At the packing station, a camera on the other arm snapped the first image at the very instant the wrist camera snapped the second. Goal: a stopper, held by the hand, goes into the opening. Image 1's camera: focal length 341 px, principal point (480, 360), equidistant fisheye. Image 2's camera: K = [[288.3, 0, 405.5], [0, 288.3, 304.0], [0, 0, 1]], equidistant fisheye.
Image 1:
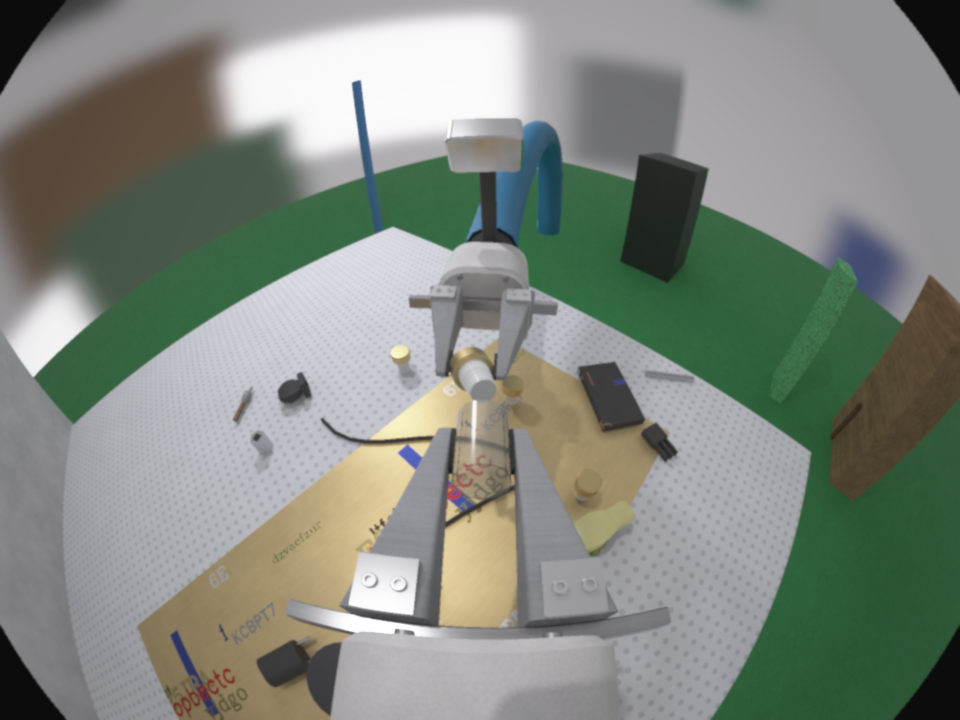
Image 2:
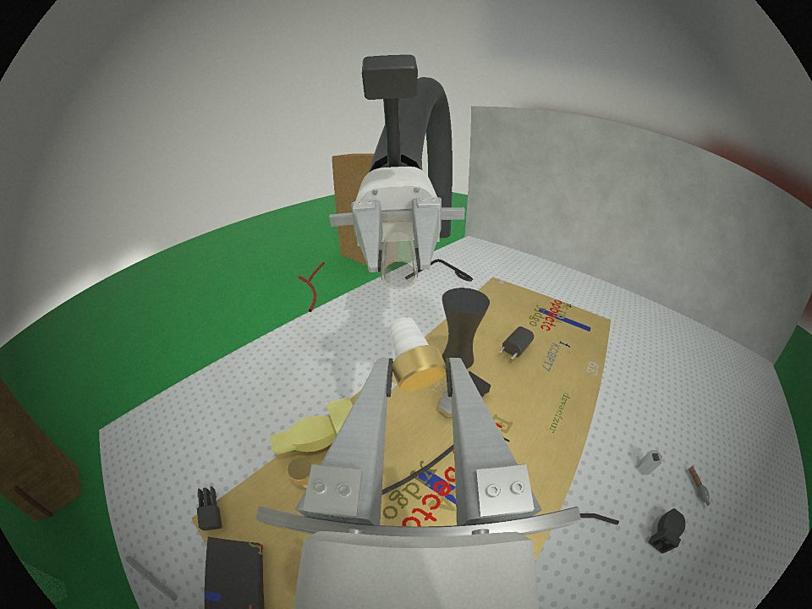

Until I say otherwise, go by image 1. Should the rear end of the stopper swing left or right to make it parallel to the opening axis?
right

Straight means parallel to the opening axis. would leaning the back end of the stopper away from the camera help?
no

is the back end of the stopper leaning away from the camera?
yes

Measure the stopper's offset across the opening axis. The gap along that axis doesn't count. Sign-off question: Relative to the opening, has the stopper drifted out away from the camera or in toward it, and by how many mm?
Out away from the camera, 11.9 mm

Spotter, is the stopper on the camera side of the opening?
No

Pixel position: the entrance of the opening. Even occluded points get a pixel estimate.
(482, 417)

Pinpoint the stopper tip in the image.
(483, 391)

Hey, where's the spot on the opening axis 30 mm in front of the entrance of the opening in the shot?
(483, 373)

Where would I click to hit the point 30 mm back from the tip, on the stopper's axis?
(469, 366)

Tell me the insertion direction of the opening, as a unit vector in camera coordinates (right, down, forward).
[-0.02, 0.60, -0.80]

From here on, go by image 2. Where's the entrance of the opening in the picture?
(399, 274)

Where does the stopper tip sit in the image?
(401, 326)

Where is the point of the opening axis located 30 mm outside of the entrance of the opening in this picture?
(400, 309)

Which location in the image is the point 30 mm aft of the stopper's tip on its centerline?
(421, 375)

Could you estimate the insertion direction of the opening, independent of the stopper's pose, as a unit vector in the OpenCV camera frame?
[-0.04, -0.65, 0.76]

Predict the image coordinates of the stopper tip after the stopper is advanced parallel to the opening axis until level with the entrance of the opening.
(400, 291)

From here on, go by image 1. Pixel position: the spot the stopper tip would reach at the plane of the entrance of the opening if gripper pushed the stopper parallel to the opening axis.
(482, 435)
